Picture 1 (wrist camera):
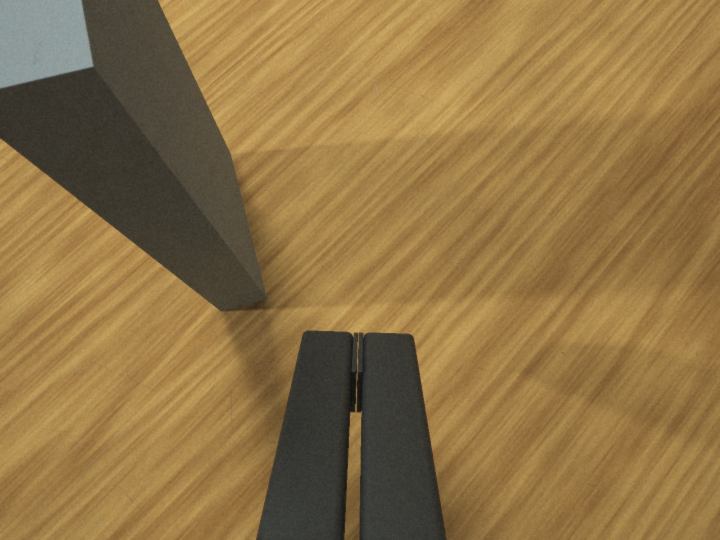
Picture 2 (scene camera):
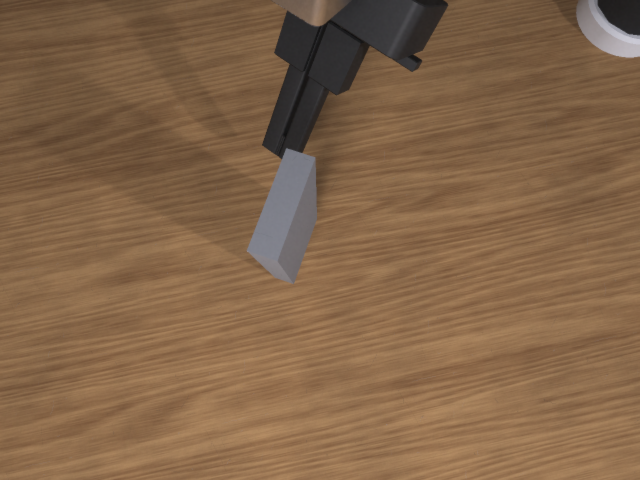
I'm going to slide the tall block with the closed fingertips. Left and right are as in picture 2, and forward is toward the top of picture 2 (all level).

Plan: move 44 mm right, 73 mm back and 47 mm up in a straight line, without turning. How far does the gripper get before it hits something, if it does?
About 41 mm
